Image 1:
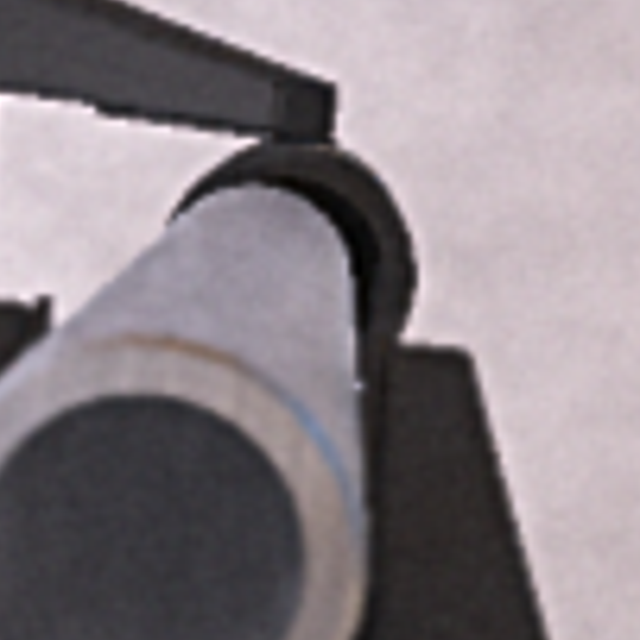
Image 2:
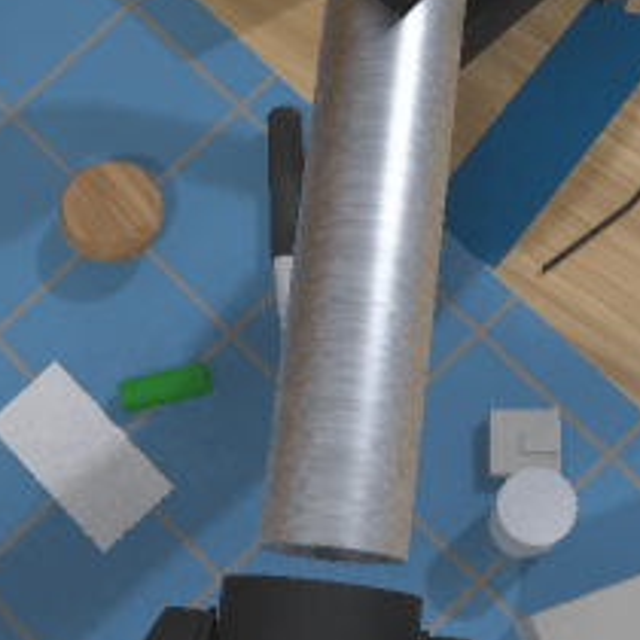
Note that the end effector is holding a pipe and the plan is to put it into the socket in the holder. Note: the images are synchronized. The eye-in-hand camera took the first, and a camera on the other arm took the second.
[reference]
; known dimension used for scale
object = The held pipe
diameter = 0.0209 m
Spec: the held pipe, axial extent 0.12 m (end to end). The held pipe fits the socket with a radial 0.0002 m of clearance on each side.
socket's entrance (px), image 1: [286, 274]
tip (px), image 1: [252, 283]
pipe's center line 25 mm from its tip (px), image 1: [240, 311]
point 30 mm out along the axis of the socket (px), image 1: [277, 307]
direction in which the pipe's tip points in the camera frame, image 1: [0.01, -0.01, 1.00]
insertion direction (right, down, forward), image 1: [0.01, -0.01, 1.00]
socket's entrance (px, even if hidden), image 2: [323, 588]
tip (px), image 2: [332, 554]
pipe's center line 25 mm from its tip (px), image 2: [352, 380]
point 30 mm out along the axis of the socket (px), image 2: [346, 383]
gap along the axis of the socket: 4.5 mm
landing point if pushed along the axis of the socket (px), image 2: [328, 586]
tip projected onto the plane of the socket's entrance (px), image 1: [254, 279]
